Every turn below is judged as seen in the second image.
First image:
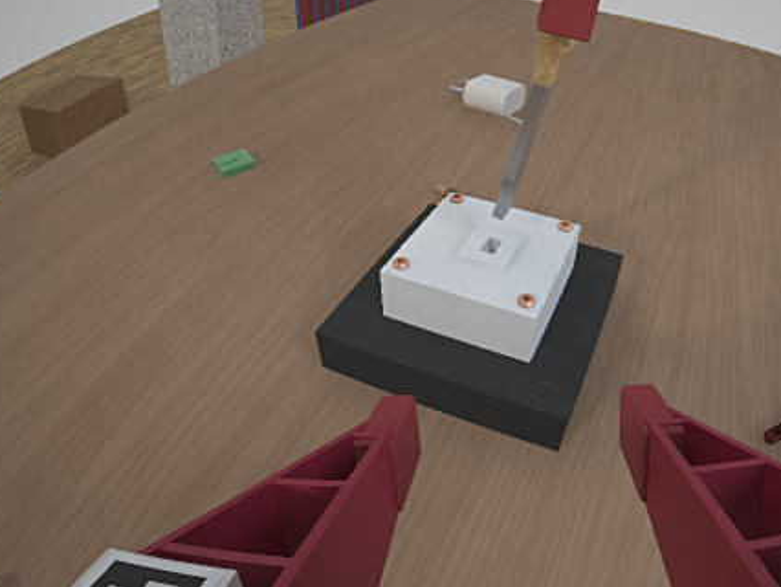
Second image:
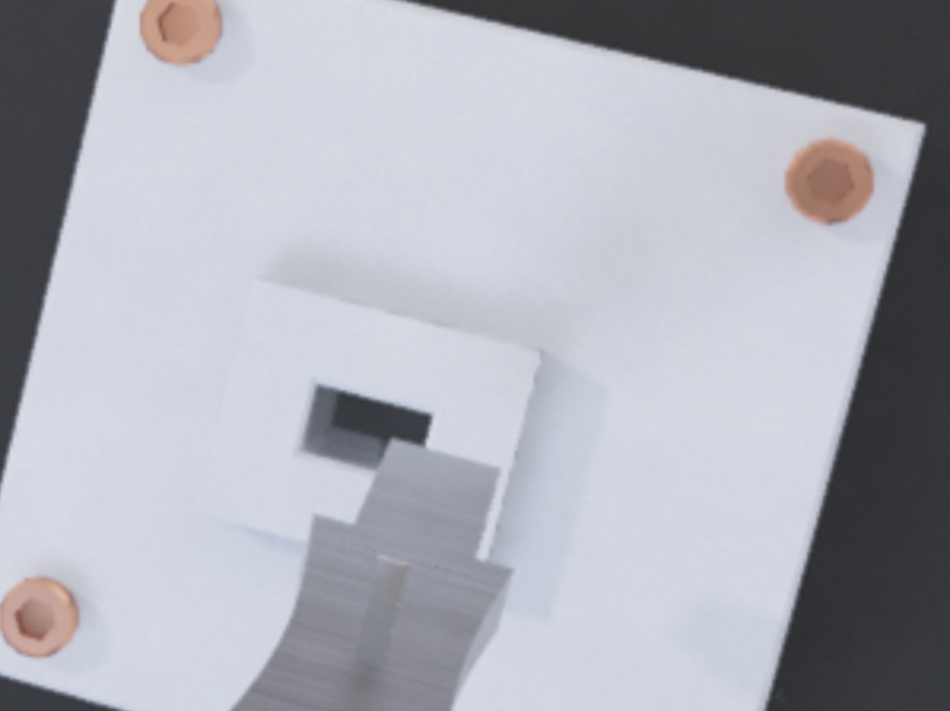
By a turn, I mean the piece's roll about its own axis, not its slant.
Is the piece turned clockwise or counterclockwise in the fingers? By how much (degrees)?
15° clockwise
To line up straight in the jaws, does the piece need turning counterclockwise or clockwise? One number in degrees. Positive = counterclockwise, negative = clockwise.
15
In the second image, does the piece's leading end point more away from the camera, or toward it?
Away
